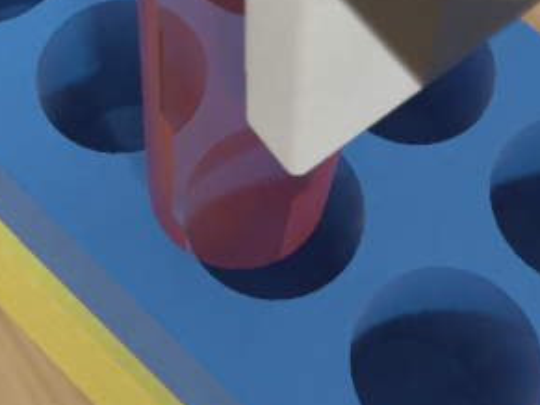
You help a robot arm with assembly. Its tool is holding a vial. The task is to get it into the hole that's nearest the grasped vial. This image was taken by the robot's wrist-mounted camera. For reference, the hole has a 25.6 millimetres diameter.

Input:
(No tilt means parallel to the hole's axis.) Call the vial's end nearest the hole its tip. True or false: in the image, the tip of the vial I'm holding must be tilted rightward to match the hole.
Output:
True
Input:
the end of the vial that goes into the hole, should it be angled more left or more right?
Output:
right
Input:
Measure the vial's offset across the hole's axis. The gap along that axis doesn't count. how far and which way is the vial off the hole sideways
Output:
5.2 mm left
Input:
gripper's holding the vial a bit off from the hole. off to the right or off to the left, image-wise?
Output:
to the left
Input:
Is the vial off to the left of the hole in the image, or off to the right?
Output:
It's off to the left.
